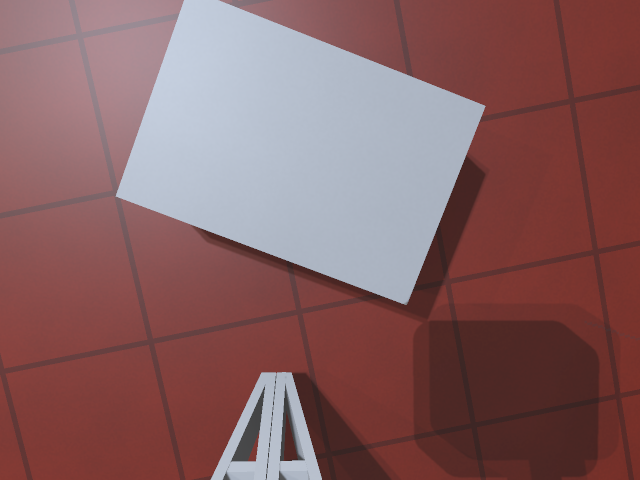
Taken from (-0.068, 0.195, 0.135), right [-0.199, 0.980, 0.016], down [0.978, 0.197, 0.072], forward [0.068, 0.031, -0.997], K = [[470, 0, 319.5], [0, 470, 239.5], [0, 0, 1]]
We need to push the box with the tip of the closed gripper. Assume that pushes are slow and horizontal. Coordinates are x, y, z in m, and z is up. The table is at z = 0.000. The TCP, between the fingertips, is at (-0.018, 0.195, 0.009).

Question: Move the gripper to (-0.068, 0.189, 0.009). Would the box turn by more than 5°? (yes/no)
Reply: no
